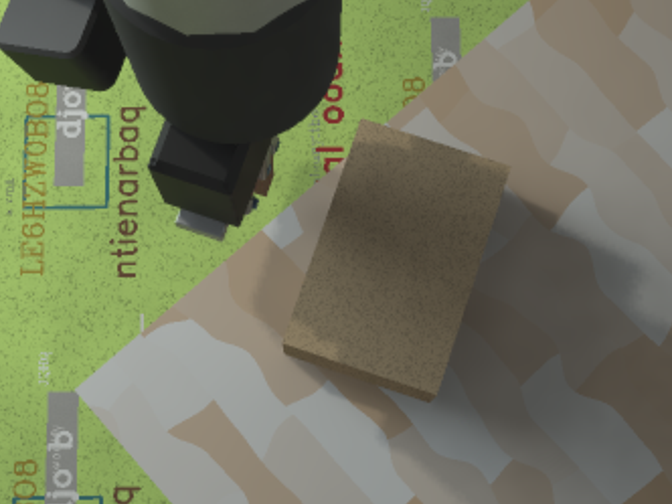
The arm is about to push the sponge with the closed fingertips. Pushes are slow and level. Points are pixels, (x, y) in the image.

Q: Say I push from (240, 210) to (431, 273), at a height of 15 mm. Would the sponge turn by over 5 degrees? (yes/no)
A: no
